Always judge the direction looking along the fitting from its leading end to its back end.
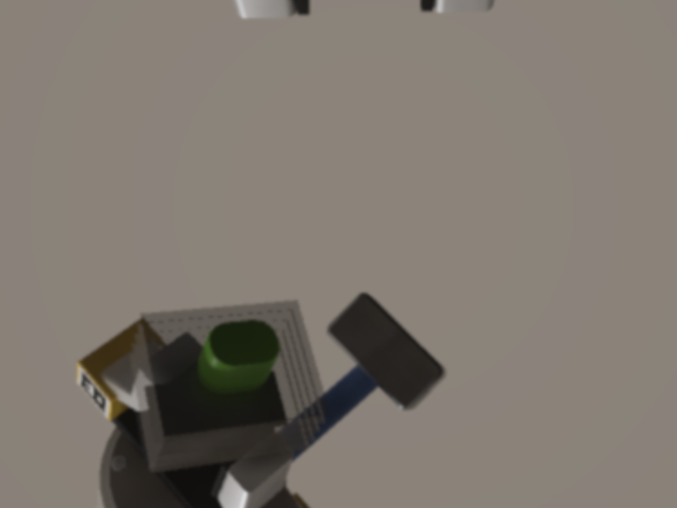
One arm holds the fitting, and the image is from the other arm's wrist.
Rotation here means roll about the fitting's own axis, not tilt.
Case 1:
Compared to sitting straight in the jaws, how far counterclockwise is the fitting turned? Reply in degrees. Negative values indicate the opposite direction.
-29
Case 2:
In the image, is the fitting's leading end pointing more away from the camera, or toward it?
Toward
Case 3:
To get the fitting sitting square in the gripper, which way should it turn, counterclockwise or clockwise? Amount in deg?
29° counterclockwise
